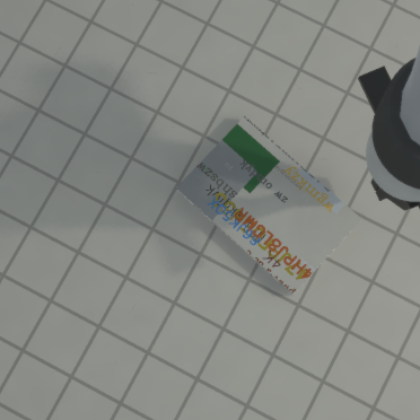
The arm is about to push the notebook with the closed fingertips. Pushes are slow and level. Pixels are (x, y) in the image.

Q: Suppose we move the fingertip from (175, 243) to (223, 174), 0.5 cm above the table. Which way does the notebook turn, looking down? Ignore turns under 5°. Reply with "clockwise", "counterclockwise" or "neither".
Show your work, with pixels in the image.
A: In the image, it goes mostly up.
The center of mass is at (268, 204).
The push's line passes left of the center of mass.
Pushing up, left of the center of mass, turns it clockwise.
Answer: clockwise
